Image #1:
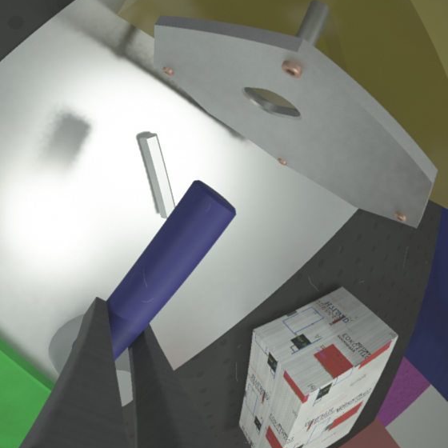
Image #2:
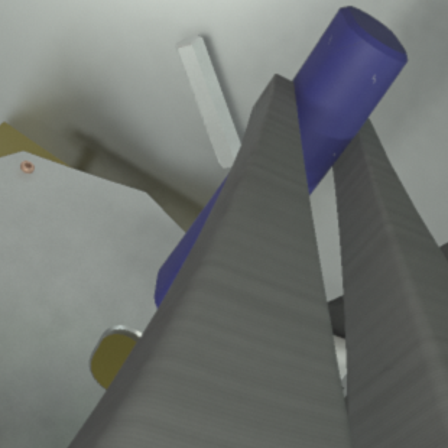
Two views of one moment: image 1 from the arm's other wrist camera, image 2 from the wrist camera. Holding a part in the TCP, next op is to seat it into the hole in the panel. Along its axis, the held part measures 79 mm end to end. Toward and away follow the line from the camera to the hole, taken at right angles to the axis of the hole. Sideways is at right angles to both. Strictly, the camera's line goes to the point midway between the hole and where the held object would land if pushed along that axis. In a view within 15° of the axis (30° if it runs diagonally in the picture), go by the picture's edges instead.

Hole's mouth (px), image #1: [270, 103]
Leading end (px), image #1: [216, 193]
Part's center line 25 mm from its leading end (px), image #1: [170, 257]
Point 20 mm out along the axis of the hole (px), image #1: [240, 157]
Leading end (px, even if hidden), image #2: [179, 298]
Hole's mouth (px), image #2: [122, 359]
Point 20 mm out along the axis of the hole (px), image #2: [152, 324]
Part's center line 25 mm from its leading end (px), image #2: [233, 229]
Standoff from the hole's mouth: 33.5 mm
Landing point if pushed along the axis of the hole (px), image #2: [125, 361]
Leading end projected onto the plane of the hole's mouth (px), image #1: [269, 101]
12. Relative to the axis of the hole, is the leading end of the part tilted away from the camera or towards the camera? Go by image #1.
Towards
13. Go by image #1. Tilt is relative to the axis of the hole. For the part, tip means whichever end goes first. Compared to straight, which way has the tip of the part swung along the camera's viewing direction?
Toward the camera
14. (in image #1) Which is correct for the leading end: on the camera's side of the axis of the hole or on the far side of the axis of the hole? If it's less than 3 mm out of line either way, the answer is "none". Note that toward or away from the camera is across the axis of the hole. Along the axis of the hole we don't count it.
none
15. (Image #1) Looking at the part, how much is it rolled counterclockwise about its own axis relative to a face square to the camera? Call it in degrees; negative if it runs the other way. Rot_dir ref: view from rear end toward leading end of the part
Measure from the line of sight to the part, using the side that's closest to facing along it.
-24
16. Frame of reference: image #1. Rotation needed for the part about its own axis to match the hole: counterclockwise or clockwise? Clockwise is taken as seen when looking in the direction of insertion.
Clockwise
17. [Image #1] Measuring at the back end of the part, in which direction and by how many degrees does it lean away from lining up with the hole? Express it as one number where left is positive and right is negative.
+4°
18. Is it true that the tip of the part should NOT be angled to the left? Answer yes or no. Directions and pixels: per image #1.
no
